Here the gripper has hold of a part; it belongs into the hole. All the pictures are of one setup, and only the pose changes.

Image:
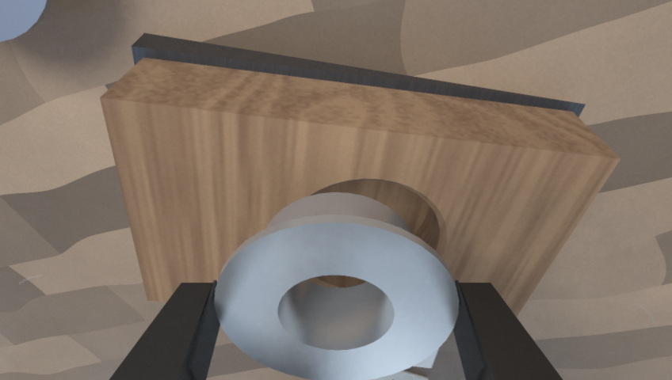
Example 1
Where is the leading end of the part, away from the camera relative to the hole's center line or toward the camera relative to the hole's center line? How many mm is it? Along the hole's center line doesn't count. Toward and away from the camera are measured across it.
6.4 mm toward
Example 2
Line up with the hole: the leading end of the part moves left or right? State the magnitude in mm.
6.4 mm right
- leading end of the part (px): (337, 254)

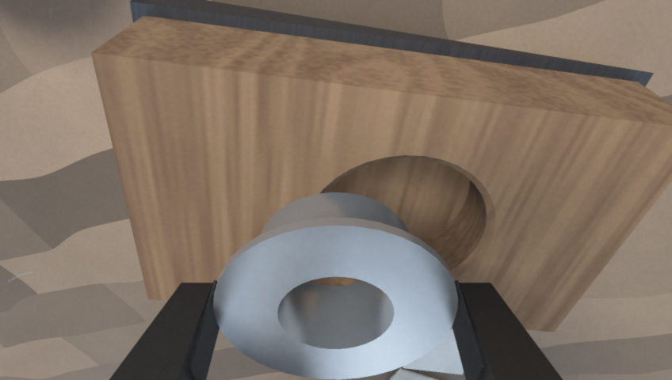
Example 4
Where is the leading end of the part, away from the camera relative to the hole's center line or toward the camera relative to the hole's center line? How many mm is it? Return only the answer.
3.8 mm away
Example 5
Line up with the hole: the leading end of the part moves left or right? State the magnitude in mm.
14.4 mm right
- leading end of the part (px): (335, 253)

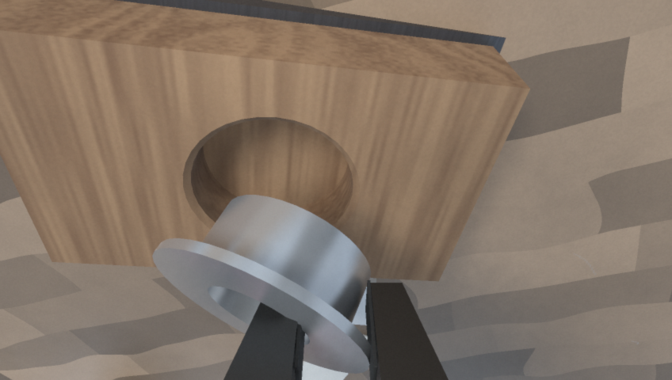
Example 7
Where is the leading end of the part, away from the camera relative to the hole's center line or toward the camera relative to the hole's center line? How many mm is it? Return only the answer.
2.9 mm away
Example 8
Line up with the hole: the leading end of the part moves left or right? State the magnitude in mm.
6.3 mm left
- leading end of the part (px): (296, 246)

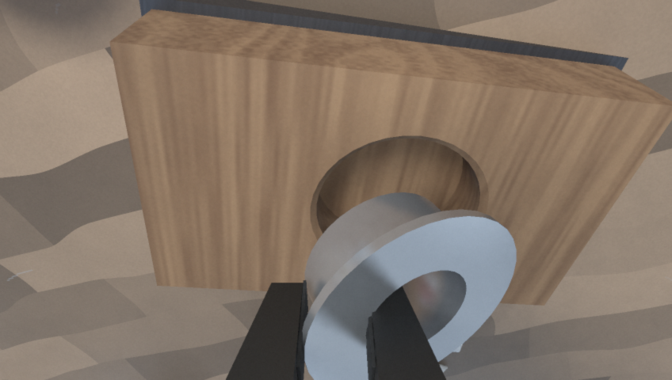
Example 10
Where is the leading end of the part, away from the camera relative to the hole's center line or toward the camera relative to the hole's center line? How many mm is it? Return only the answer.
4.3 mm away
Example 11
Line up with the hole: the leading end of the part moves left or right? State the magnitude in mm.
6.9 mm right
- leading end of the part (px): (377, 256)

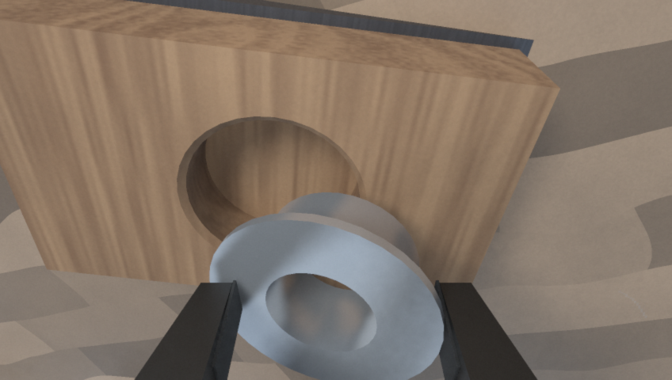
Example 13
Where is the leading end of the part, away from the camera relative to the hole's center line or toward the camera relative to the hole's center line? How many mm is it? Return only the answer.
8.8 mm away
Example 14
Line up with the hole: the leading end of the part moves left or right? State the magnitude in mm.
17.0 mm left
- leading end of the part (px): (341, 255)

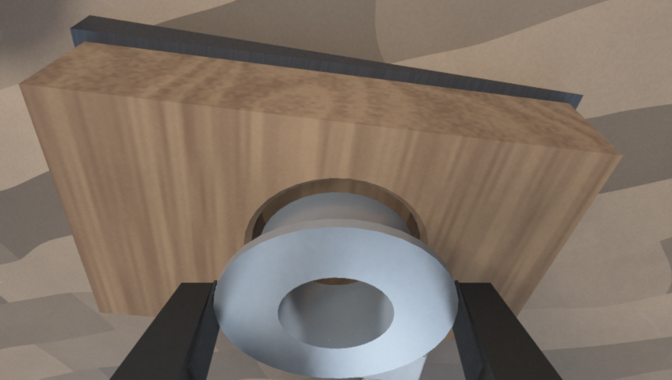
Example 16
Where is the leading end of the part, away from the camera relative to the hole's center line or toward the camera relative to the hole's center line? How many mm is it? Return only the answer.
0.0 mm
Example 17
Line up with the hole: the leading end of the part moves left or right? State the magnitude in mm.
0.0 mm
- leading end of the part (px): (335, 252)

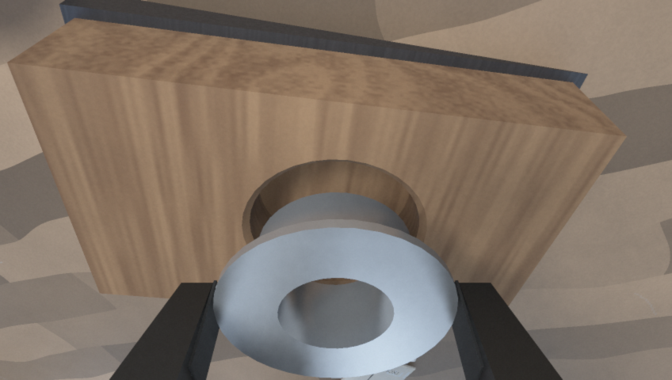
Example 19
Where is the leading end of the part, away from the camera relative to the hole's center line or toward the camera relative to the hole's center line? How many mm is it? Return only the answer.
3.4 mm away
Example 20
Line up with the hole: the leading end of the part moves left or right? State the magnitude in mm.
0.1 mm left
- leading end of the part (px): (335, 252)

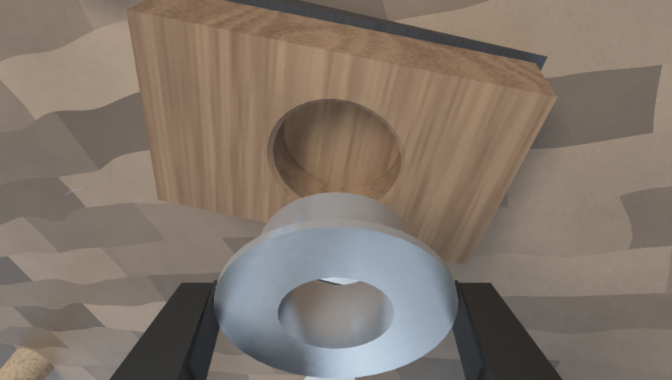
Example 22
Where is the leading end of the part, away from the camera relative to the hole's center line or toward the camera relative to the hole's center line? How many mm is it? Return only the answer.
1.0 mm toward
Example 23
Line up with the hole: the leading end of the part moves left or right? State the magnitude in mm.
5.3 mm left
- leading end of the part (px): (335, 252)
